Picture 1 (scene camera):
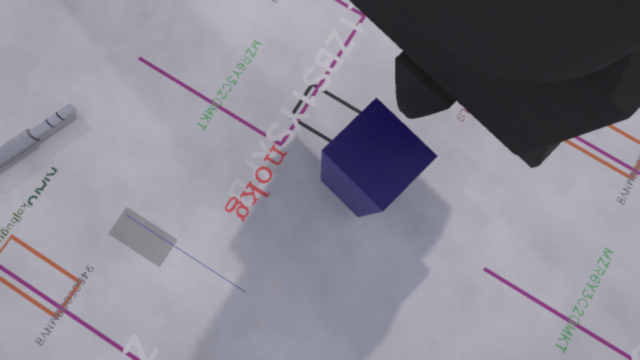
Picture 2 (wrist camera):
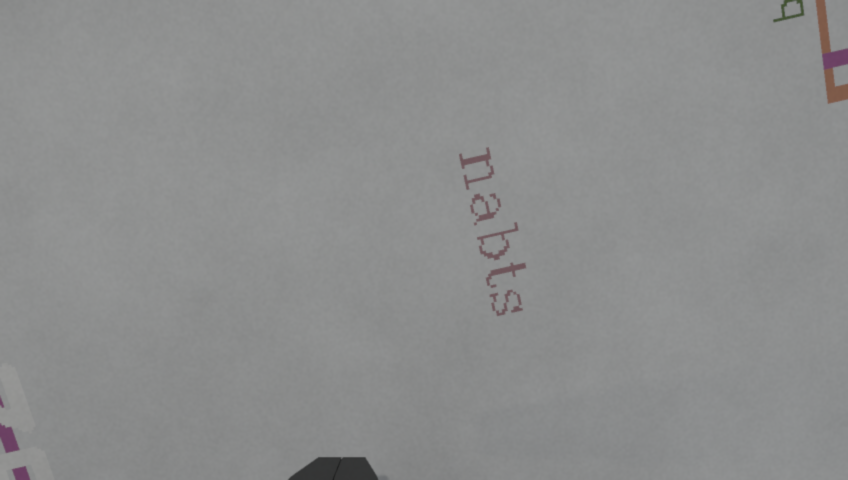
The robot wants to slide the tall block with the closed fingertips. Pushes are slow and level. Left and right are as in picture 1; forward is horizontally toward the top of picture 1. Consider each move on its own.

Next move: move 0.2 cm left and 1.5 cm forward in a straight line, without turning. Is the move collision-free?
Yes

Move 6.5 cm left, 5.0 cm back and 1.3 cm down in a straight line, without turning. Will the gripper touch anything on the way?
Yes.

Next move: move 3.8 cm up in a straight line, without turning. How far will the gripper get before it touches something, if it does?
All the way

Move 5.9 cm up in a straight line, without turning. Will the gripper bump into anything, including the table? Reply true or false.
false
